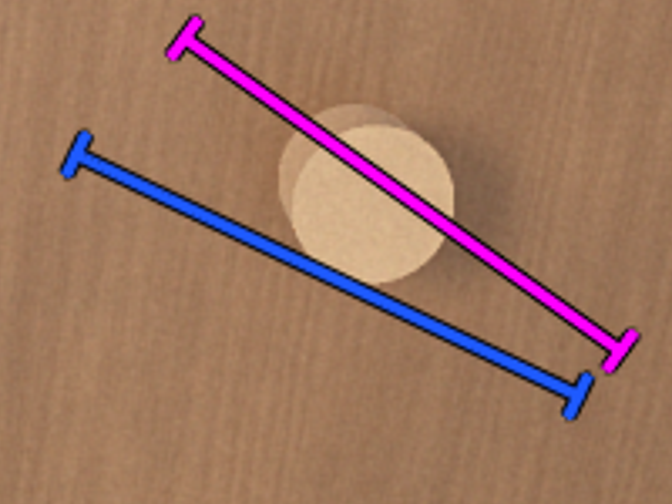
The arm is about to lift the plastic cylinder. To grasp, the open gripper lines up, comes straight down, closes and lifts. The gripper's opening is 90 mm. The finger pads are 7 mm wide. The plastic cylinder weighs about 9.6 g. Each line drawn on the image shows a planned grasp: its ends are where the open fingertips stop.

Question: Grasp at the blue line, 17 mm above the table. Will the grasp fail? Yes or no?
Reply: Yes
